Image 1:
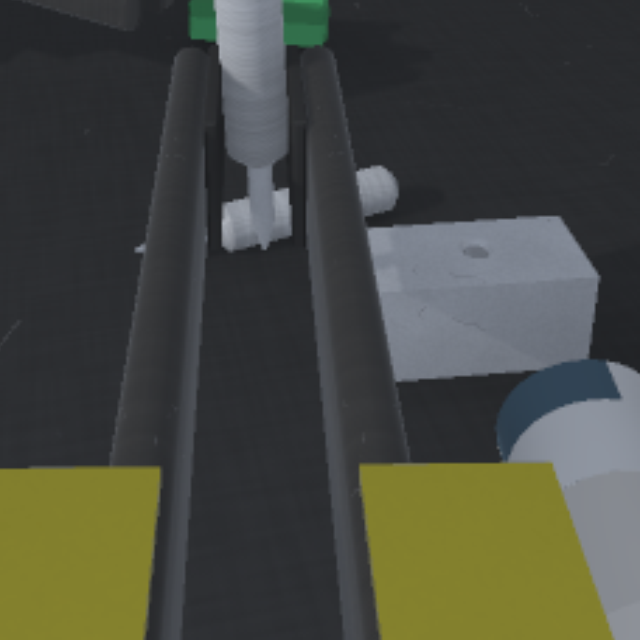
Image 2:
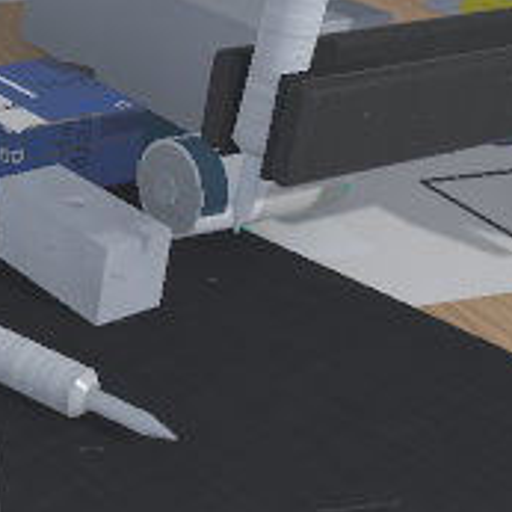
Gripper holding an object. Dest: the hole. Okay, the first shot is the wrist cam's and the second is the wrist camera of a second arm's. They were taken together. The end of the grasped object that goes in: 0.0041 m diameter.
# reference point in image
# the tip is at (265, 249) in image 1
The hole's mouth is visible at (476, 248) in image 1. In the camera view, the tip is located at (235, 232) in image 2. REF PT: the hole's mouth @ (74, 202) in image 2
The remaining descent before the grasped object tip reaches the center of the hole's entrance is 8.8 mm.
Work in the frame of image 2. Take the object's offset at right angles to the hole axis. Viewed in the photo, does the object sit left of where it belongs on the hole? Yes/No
No

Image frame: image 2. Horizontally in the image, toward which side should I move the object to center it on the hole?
The left.

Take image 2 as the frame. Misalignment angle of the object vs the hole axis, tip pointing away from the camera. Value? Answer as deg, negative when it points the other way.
1

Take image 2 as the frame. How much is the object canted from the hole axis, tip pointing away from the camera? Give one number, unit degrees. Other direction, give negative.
1

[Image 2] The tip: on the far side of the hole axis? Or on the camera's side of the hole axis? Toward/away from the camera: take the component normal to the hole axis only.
camera's side
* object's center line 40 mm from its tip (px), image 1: (251, 41)
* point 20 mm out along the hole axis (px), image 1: (483, 154)
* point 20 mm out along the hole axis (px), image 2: (84, 122)
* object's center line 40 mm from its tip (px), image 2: (284, 49)
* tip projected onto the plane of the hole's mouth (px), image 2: (228, 268)
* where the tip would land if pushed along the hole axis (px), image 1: (265, 290)
